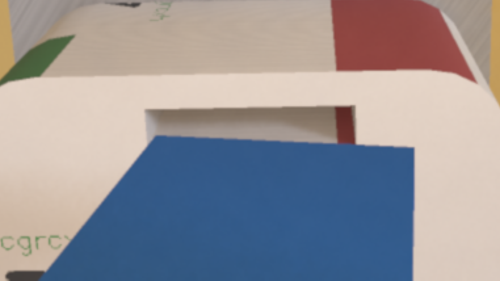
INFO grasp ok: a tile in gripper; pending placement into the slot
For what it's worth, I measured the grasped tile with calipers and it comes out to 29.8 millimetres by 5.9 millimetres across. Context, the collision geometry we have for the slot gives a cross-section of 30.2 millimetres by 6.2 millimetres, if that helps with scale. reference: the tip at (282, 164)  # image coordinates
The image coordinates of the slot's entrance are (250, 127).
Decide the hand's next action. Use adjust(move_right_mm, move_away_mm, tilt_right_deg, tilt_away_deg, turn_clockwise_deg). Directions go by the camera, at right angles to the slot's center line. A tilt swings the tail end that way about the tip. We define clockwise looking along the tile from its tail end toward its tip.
adjust(-4.6, 6.9, 8, 2, 0)
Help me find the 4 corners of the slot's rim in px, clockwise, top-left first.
(144, 109), (355, 105), (356, 145), (147, 149)
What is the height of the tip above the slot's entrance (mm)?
22
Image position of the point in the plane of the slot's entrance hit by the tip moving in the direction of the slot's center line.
(288, 86)
